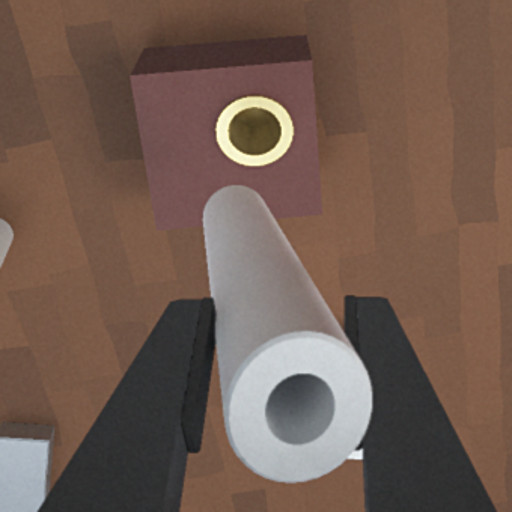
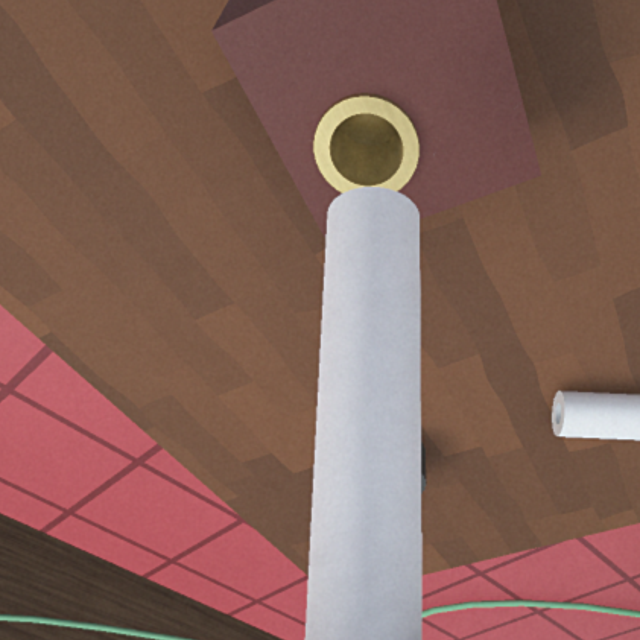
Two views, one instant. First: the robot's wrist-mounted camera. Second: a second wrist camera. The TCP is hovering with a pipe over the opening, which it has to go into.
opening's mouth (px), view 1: (254, 131)
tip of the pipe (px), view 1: (235, 217)
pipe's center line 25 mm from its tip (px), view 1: (243, 241)
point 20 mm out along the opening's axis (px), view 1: (254, 163)
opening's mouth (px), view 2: (366, 151)
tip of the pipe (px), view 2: (373, 218)
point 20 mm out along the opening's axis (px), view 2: (362, 197)
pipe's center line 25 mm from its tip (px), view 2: (370, 347)
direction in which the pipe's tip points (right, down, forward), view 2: [0.00, -0.94, 0.35]
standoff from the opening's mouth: 38.5 mm
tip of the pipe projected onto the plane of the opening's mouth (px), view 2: (379, 122)
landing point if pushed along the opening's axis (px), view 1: (239, 146)
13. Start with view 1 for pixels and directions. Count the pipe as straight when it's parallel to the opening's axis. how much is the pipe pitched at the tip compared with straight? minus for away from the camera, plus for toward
-21°
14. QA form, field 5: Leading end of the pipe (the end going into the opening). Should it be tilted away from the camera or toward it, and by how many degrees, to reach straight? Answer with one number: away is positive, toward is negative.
-21°
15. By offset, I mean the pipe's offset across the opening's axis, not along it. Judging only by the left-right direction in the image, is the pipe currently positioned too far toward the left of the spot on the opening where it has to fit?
Yes
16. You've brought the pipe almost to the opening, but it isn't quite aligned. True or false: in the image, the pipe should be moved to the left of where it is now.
False
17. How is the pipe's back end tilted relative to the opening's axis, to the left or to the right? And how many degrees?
5° right
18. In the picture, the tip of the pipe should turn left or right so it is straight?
right
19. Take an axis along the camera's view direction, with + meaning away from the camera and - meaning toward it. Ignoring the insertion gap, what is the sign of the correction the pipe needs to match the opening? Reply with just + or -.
-
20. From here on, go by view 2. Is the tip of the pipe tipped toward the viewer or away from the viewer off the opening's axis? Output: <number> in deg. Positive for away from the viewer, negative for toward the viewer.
-22
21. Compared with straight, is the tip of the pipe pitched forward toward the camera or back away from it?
The tip is pitched forward toward the camera.
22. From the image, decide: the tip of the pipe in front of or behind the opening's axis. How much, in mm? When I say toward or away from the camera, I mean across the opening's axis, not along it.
6.4 mm in front
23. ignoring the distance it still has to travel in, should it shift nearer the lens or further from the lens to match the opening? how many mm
further from the lens, 6.4 mm
